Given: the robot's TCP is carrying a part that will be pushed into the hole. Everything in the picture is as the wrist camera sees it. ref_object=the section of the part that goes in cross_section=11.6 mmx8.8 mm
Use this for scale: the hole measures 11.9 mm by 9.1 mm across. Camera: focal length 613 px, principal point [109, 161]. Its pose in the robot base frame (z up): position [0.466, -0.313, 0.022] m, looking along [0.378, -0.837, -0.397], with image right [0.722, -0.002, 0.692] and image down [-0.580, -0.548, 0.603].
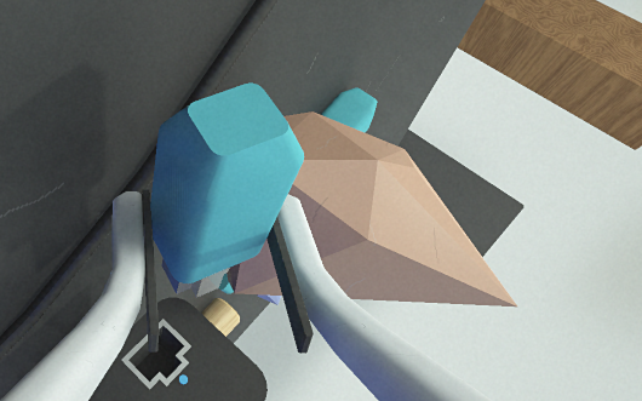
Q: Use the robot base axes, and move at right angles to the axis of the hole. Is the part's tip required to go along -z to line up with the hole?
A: No
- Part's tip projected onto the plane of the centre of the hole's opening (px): [180, 317]

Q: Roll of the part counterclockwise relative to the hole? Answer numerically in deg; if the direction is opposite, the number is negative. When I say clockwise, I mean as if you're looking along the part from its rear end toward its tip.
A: -20

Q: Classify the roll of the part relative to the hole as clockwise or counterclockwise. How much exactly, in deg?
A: Clockwise, 20°

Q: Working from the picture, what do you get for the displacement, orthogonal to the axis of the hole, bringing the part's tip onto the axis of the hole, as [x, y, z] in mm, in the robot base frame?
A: [-10.3, 0.0, 1.8]
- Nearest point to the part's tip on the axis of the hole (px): [166, 310]
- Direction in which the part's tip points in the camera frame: [0.00, 0.55, 0.84]

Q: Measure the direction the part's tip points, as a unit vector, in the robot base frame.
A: [0.00, -1.00, 0.00]
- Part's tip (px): [194, 269]

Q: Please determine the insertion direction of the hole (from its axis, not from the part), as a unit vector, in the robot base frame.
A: [0.00, -1.00, 0.00]
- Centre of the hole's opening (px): [156, 353]

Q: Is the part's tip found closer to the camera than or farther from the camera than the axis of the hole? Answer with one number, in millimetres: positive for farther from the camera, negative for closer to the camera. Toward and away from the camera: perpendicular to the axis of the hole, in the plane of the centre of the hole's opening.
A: +10
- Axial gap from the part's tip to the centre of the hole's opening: 29 mm

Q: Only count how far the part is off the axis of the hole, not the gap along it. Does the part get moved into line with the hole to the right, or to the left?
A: left

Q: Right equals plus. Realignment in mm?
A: -3 mm
